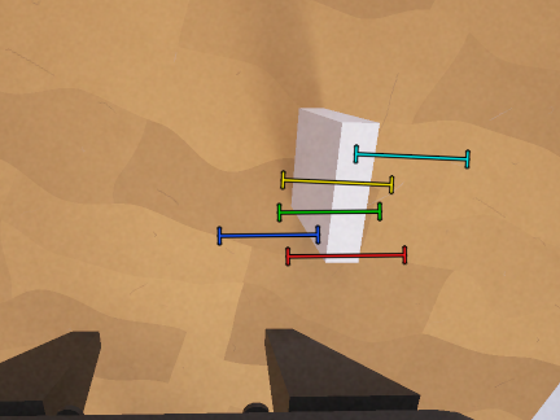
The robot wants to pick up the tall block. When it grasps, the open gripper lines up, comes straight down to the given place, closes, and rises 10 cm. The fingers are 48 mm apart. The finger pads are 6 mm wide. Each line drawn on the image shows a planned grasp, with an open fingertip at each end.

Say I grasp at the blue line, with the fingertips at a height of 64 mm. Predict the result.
A finger hits the tall block on the way in.
